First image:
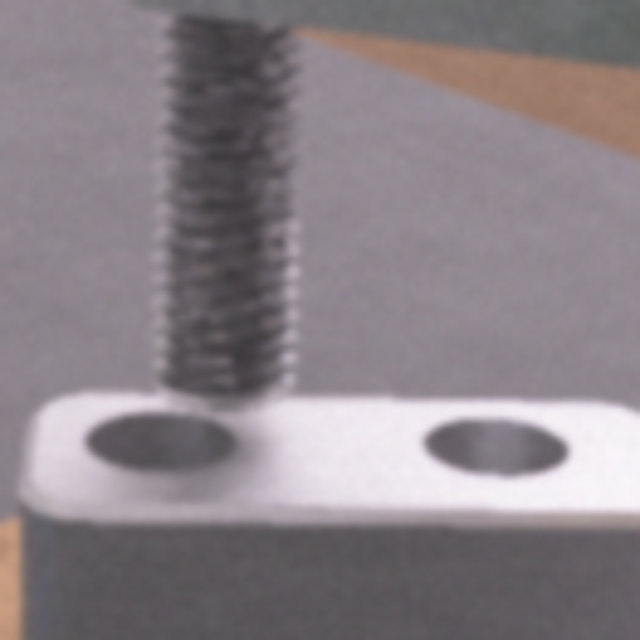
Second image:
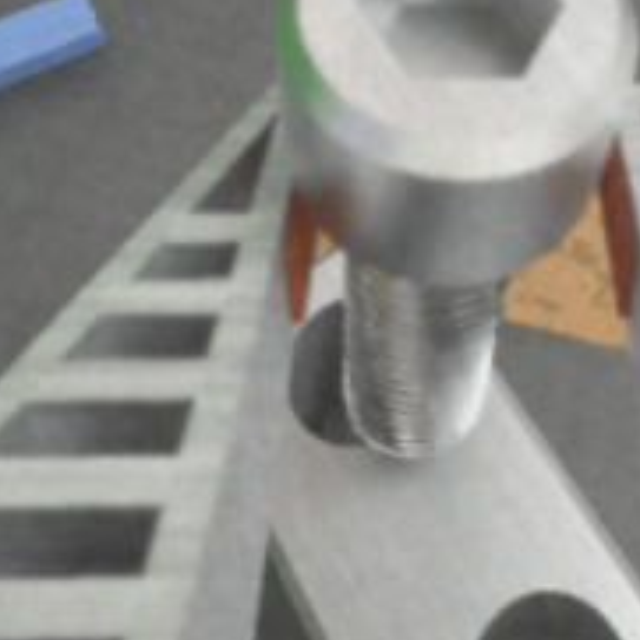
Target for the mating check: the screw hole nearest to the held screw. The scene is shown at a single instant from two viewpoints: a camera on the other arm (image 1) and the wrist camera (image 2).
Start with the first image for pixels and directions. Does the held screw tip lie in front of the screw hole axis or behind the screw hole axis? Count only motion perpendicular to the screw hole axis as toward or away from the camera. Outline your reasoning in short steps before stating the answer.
The first image: leading end at (223, 392), screw hole at (161, 440)
The second image: leading end at (413, 386), screw hole at (357, 367)
Let g be the gap along the axis, d the offset away from the first image's camera, and s the offset to the right in the first image
s ≈ 8.5 mm
In the first image it looks 7.0 mm out along the axis: 0.91 g + 0.42 d - 0.01 s = 7.0
In the second image it looks 6.9 mm across the axis (right is positive): 0.96 d + 0.28 s = 6.9
Solving: g = 5.6 mm, d = 4.7 mm
=> behind

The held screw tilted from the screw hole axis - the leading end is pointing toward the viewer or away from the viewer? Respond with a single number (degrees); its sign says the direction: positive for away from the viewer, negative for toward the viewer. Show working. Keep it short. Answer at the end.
If it were straight, the held screw would be seen about 67° from end-on
It's seen about 73° from end-on
Its rear end leans 73 - 67 = 6° away from the viewer, so its leading end points toward the viewer
=> -6

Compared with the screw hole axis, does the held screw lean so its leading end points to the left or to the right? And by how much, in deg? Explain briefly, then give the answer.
Leading end at (223, 392)
30 mm back along its center line: (227, 183)
If it were straight, that would be at (230, 189)
The difference has a component of 2.8 px to the left
At about 7.4 px/mm, that's 2.8 / 7.4 = 0.4 mm
Its rear end leans asin(0.4 / 30) = 1° that way, so its leading end points to the right
=> 1° right
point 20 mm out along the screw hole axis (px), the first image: (164, 307)
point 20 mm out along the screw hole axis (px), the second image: (346, 319)
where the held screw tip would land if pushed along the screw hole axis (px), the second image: (414, 398)
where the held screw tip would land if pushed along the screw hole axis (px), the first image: (222, 428)

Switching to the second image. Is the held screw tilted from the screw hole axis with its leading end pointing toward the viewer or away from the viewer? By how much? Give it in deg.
3° toward

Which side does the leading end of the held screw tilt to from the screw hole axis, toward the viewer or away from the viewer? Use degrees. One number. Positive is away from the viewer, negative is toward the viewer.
-3

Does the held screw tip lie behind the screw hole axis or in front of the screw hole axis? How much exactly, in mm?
6.3 mm in front

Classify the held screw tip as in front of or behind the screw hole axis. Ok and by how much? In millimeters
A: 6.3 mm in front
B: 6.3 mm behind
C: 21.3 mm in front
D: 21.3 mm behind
A
